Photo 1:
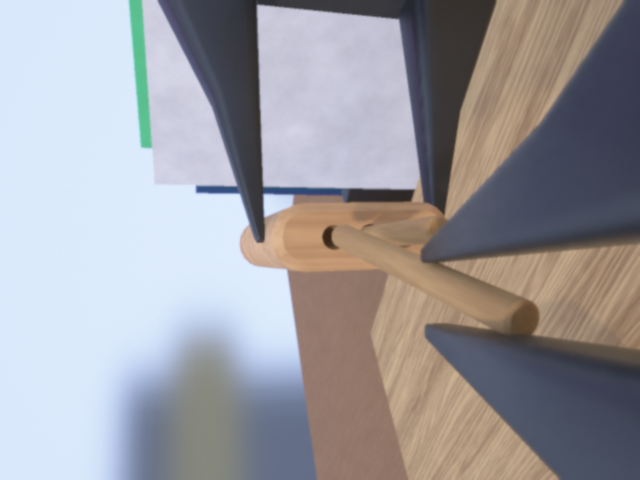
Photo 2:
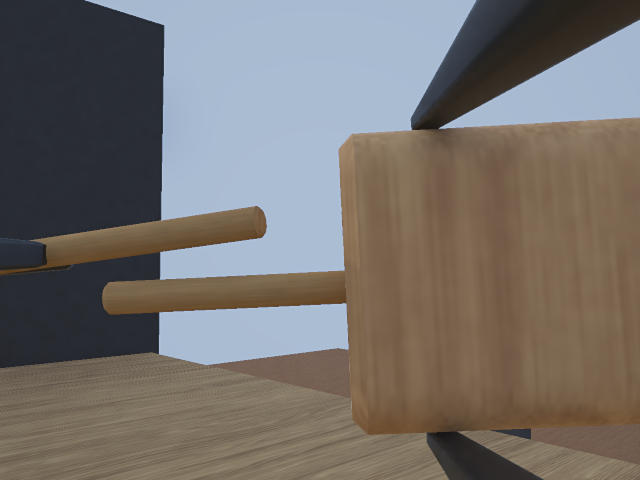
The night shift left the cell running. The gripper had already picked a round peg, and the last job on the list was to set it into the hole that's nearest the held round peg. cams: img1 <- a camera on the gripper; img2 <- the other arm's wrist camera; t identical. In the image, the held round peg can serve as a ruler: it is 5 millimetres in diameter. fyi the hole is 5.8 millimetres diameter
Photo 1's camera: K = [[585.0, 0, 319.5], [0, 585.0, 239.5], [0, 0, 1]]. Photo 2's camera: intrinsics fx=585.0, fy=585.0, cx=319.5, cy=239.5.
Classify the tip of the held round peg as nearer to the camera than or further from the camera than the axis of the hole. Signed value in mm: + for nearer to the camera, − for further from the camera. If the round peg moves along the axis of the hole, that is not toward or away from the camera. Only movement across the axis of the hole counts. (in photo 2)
-0.2
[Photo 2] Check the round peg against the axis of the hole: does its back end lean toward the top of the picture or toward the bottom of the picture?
down
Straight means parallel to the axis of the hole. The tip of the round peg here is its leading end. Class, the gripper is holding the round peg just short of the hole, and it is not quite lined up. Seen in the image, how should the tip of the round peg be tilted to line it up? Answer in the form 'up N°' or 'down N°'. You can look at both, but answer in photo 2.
down 5°
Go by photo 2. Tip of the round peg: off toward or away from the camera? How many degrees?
Toward, 11°
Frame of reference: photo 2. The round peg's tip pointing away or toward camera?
toward
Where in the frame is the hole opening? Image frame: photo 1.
(334, 237)
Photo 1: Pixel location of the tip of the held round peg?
(342, 235)
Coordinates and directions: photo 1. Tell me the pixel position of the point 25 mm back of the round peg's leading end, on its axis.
(393, 259)
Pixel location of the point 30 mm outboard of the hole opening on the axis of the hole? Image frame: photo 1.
(379, 231)
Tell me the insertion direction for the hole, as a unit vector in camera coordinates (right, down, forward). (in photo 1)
[-0.25, 0.03, 0.97]
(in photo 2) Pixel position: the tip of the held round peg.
(262, 221)
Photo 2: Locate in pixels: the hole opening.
(342, 228)
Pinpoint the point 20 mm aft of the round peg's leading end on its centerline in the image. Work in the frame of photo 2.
(144, 238)
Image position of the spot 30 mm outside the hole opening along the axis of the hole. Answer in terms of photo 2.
(146, 239)
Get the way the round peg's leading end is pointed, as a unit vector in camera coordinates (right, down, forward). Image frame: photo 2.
[0.96, -0.13, -0.23]
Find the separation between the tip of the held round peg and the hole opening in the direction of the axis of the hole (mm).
12.1
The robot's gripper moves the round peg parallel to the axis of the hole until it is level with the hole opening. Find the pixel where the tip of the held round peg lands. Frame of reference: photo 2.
(341, 217)
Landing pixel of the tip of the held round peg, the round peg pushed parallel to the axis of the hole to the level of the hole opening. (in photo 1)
(326, 237)
